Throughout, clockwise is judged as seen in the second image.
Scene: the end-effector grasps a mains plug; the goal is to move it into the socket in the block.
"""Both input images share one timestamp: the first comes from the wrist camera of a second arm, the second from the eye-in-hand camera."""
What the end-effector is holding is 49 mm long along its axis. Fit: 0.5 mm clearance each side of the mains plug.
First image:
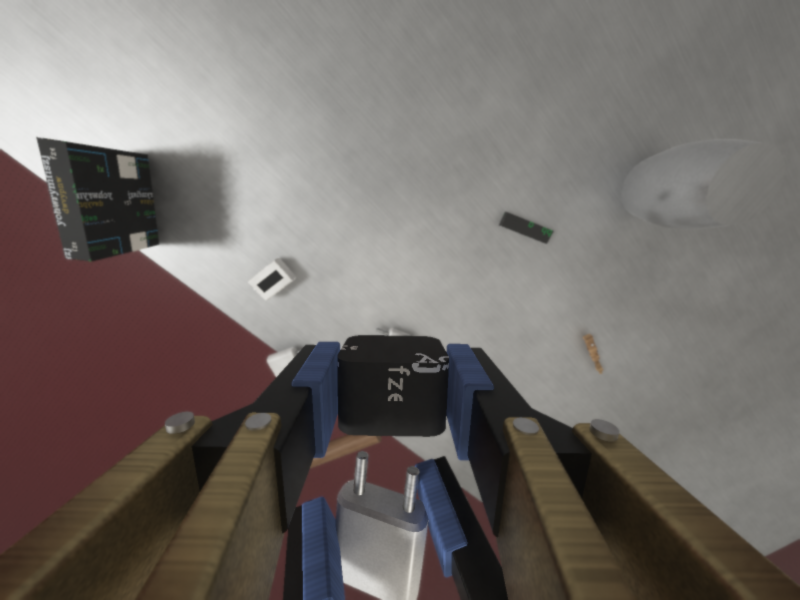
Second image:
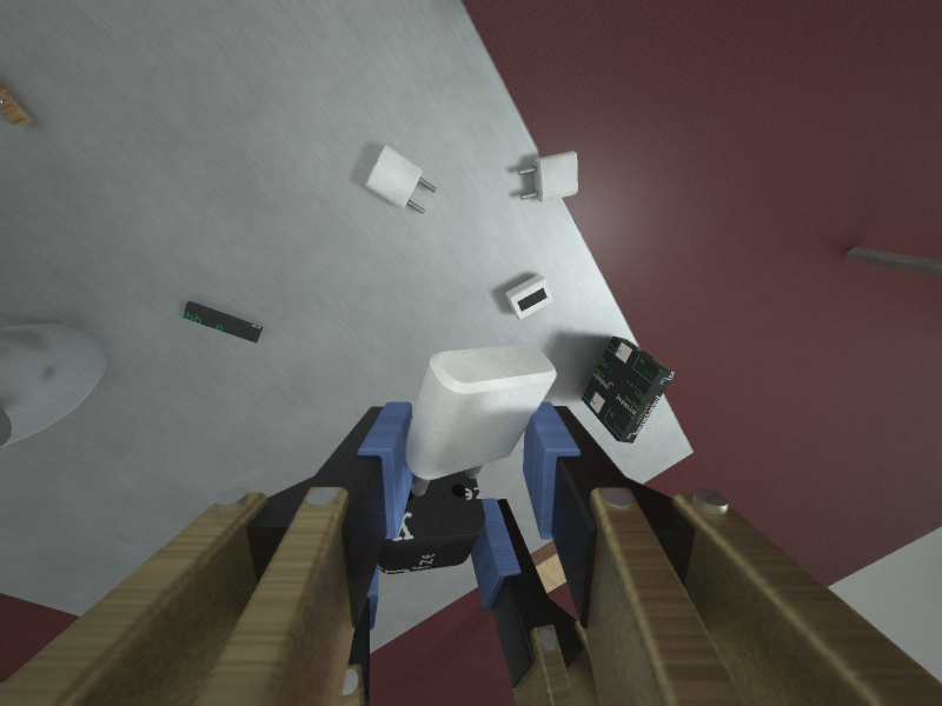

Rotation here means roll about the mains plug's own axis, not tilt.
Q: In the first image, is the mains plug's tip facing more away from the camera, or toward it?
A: toward
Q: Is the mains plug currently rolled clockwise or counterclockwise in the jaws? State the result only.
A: counterclockwise
